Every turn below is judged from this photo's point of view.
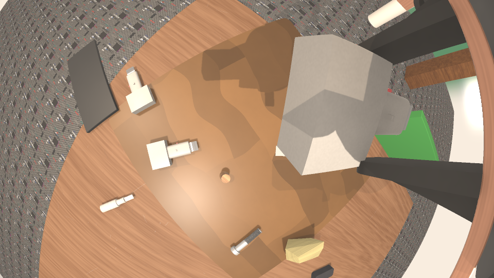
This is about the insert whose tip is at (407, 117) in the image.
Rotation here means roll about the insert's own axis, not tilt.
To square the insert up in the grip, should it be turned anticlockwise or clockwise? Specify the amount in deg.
26 deg anticlockwise
